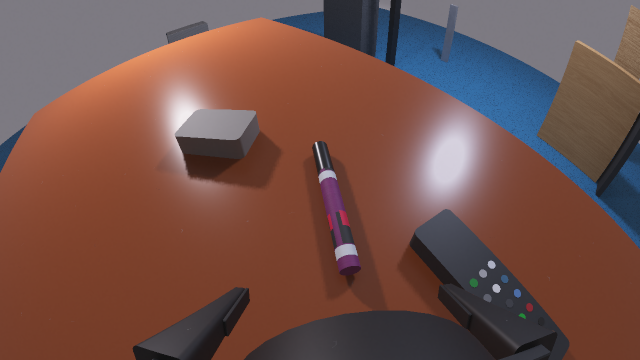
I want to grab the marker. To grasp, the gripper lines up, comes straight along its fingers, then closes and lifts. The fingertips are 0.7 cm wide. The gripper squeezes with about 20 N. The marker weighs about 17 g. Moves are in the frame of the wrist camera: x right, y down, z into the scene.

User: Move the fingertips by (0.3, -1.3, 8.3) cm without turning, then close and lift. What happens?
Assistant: The fingers miss it, and close on air.
